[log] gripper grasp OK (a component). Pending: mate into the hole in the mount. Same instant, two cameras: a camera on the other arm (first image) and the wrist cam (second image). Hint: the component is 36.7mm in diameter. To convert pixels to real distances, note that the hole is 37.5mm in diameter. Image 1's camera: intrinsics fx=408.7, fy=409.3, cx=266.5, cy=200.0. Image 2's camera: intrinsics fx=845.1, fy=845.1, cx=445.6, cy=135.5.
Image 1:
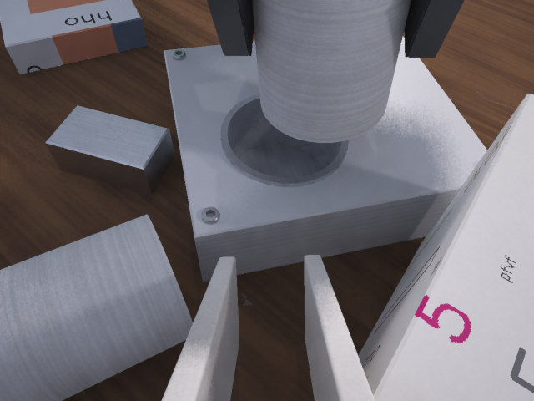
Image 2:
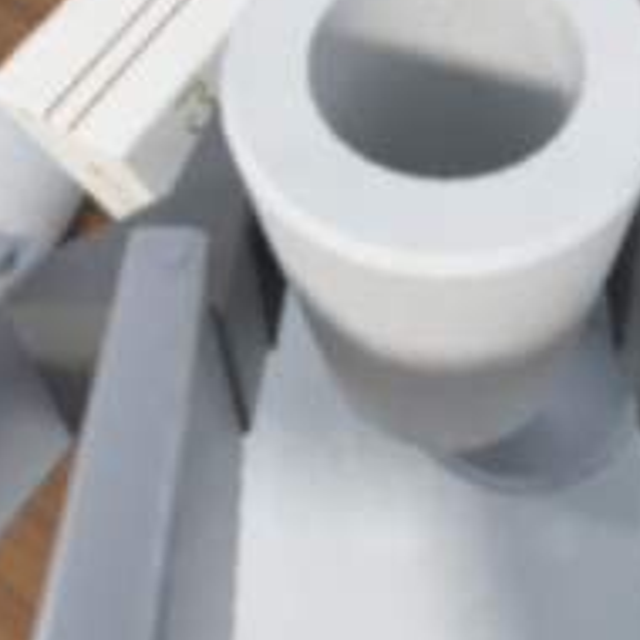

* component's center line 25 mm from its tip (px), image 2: [446, 249]
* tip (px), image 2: [446, 318]
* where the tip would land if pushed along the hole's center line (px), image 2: [456, 352]
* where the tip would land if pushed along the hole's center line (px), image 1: [314, 137]
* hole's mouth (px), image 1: [284, 133]
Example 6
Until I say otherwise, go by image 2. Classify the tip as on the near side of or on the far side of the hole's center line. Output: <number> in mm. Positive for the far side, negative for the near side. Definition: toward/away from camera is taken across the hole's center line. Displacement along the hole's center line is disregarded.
+2
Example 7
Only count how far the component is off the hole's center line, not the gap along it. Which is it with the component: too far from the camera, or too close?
Too far from the camera, 2 mm.
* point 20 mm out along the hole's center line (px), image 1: [290, 83]
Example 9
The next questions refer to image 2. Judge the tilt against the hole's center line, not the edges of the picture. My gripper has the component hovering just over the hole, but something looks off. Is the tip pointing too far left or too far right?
Too far left.
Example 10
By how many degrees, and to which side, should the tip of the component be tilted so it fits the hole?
5.8° to the right
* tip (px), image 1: [322, 97]
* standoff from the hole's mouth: 16 mm
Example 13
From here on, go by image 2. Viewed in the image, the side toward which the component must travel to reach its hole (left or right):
Right
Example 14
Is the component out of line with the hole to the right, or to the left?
left
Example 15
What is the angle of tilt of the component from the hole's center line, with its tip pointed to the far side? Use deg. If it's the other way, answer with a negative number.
+1.2
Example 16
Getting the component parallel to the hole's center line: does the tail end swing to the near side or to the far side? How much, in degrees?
1.2° to the far side
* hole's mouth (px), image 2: [517, 353]
